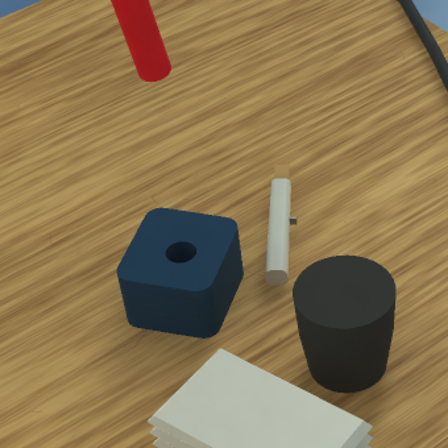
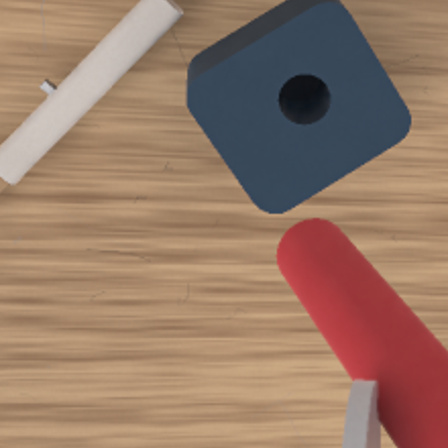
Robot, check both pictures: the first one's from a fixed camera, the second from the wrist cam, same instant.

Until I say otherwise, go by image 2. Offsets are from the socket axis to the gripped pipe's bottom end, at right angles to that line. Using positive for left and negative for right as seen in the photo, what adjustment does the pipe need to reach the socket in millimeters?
-6 mm
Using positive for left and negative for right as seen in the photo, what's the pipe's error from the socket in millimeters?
+6 mm
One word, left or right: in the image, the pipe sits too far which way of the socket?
left
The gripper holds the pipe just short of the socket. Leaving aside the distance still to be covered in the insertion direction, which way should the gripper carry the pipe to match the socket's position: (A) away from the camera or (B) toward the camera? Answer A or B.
B
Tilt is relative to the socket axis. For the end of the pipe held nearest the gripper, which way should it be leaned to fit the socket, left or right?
left
